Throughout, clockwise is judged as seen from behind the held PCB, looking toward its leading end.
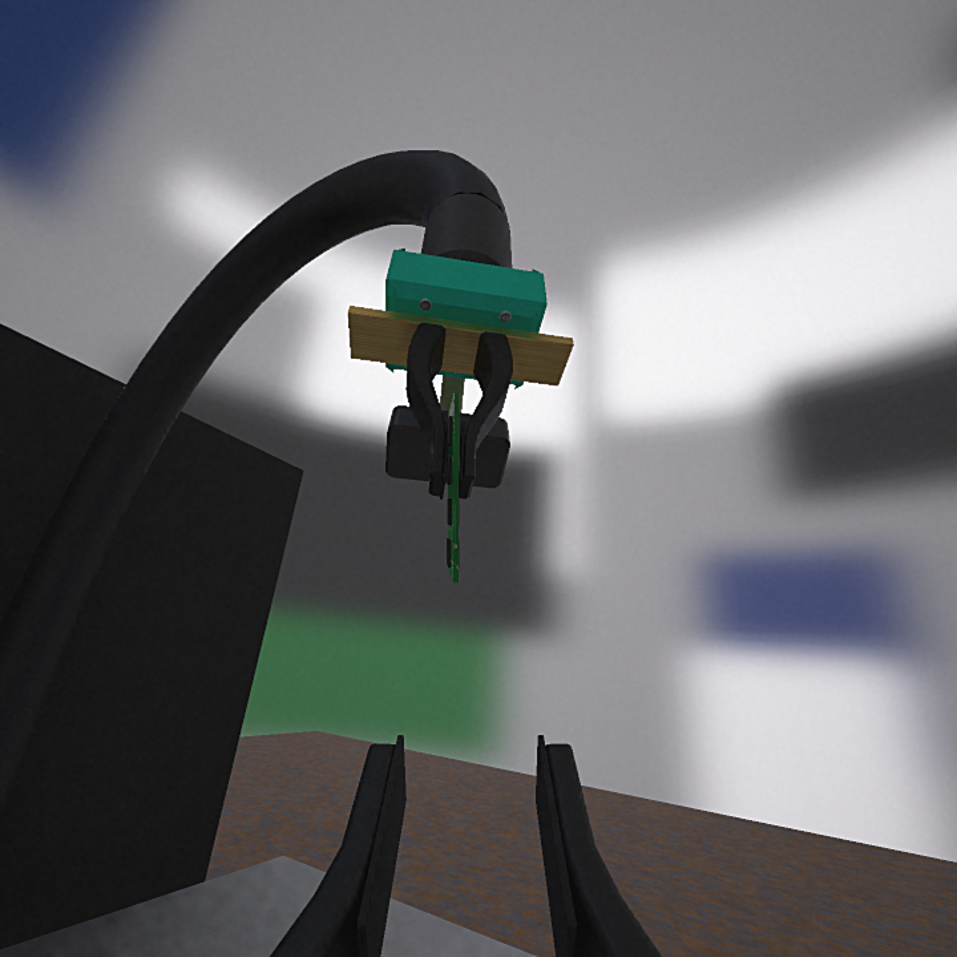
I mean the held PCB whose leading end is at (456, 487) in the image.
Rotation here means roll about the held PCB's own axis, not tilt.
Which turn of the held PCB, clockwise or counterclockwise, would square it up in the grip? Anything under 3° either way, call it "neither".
counterclockwise
